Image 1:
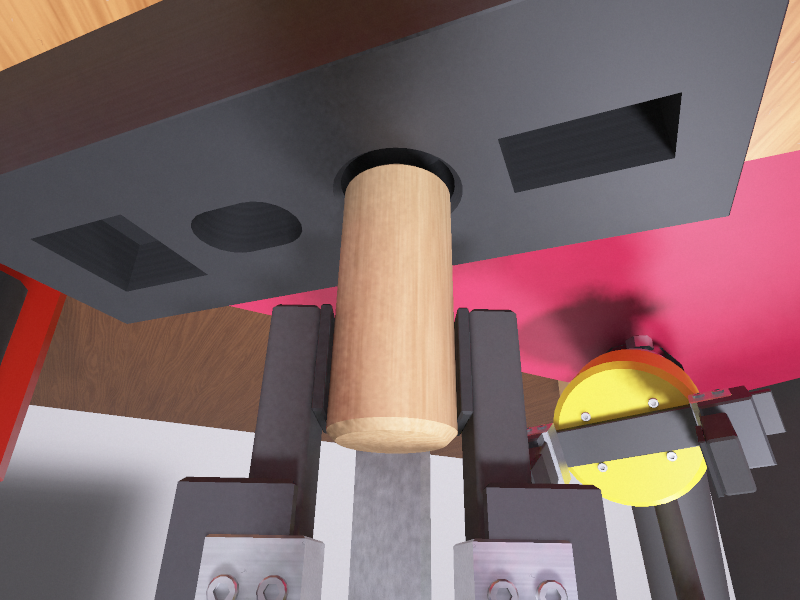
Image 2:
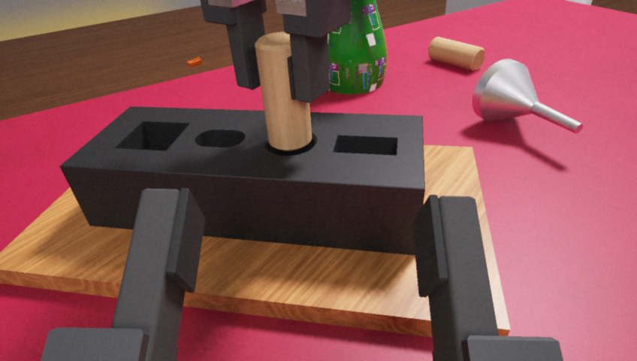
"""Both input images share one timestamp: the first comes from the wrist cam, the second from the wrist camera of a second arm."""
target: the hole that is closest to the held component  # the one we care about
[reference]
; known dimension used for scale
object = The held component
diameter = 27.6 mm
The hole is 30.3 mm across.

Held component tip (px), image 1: [397, 194]
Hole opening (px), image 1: [397, 193]
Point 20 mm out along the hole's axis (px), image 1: [396, 258]
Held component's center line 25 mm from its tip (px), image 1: [395, 276]
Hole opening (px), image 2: [290, 141]
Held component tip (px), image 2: [290, 141]
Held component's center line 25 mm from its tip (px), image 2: [286, 105]
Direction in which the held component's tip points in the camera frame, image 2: [0.06, 0.80, 0.60]
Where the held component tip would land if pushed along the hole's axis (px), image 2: [290, 141]
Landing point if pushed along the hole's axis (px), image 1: [397, 193]
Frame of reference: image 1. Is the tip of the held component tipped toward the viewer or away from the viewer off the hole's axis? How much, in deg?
0°
